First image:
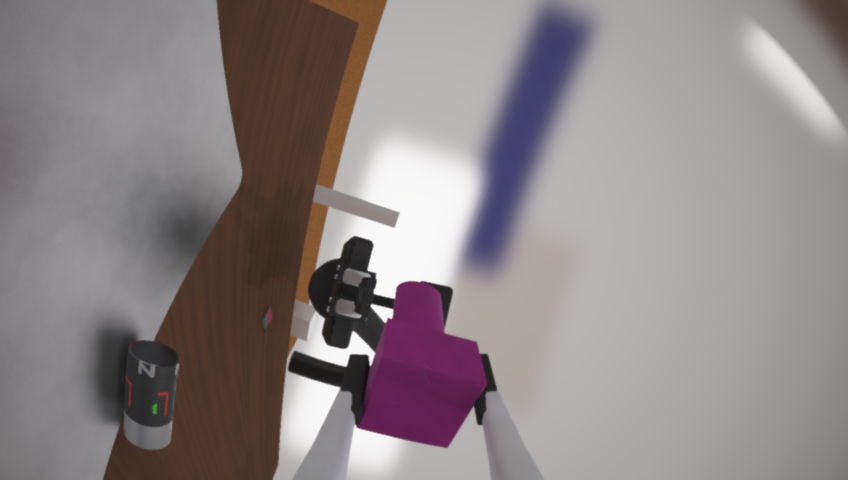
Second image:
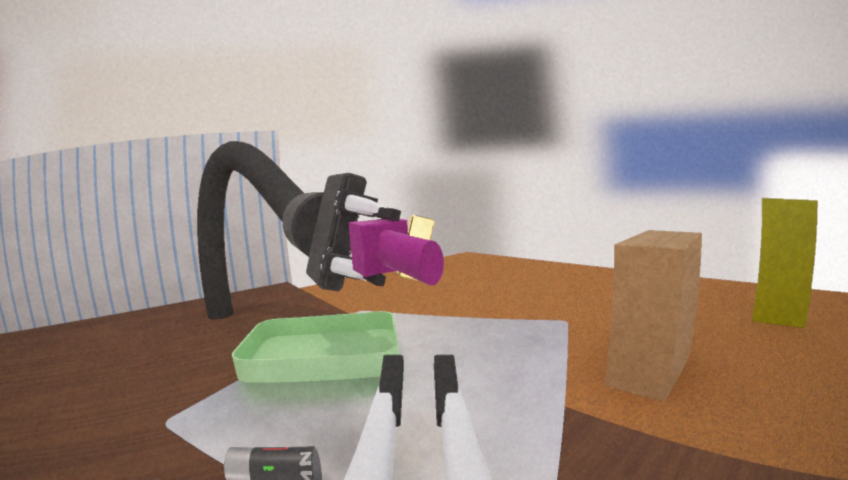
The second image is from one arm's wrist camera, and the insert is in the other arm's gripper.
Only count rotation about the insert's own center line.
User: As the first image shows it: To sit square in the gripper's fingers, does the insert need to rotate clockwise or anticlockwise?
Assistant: anticlockwise

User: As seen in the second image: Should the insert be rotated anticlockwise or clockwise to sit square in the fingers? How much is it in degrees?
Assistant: 19° clockwise

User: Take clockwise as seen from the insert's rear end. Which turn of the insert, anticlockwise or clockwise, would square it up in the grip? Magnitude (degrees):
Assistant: 19° anticlockwise

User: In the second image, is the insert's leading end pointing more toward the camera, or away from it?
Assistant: toward
